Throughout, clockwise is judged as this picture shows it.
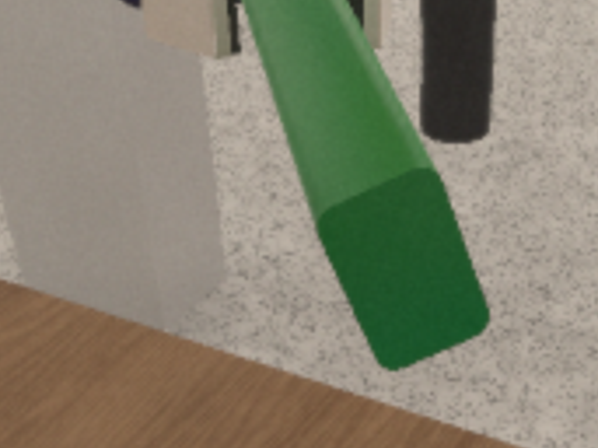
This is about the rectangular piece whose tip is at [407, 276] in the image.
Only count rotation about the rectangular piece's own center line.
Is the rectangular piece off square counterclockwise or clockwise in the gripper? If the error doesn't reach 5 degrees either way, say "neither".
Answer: counterclockwise
